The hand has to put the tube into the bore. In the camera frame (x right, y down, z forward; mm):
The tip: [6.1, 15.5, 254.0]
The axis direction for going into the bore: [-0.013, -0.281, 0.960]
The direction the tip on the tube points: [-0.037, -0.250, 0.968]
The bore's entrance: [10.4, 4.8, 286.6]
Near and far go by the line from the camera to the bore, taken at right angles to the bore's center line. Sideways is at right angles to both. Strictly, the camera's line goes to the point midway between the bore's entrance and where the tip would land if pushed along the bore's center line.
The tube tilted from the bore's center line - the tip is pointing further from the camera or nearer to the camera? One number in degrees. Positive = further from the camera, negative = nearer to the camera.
2
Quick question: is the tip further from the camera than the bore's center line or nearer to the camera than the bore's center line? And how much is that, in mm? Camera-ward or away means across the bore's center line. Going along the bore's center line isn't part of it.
0.5 mm further
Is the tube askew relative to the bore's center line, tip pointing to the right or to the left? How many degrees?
2 degrees left
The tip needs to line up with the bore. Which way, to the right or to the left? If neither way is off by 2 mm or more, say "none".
Right
